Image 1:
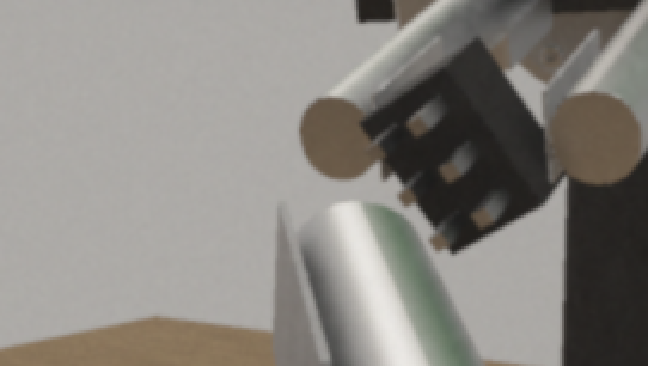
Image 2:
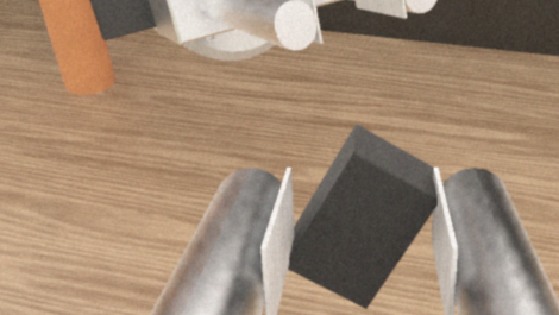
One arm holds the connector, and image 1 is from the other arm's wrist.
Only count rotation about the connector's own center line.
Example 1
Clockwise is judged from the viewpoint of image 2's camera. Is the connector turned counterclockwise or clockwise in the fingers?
clockwise

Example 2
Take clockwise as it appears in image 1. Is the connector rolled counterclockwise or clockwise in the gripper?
counterclockwise

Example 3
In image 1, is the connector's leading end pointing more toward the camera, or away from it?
toward
